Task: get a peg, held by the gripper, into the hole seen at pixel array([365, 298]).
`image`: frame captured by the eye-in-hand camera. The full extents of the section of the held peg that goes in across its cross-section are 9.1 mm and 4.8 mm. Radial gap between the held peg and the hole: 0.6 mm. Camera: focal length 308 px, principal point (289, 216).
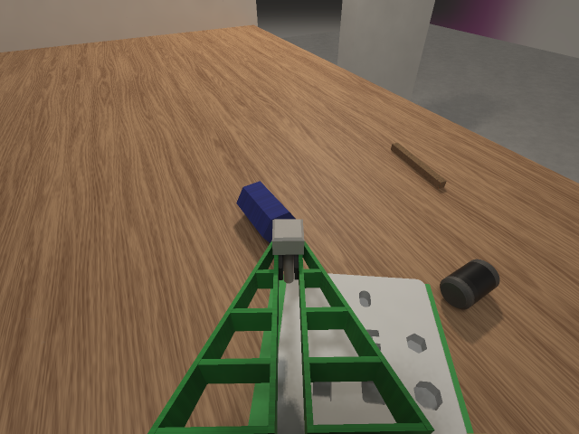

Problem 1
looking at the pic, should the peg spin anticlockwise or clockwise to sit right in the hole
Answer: clockwise

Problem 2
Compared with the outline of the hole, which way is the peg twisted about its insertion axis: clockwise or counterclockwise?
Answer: It's twisted counterclockwise.

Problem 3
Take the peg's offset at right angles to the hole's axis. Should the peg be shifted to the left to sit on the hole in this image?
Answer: No

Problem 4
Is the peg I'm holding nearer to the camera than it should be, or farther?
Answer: It's nearer than it should be.

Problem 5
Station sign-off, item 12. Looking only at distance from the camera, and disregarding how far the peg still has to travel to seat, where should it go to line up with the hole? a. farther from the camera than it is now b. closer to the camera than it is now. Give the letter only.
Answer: a

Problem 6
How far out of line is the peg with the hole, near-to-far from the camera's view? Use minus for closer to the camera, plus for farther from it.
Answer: -12 mm
